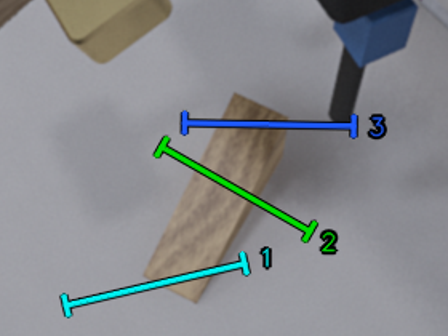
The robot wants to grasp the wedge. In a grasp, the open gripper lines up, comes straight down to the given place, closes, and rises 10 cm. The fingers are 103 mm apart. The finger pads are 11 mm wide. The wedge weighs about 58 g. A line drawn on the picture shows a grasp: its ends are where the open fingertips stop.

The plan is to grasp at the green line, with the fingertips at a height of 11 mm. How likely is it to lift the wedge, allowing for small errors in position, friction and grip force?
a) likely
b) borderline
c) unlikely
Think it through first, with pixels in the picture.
Open fingertips: (161, 146) and (309, 231)
Way in: clear.
The fingers overlap it by 23 mm from their tips.
Width at the pads: 34 mm
Once gripped, the pads press on it head-on.
Weight: about 58 g
Center of mass: (228, 181), 0 mm horizontally from the middle of where it's gripped
The pads can hold that.
Answer: a
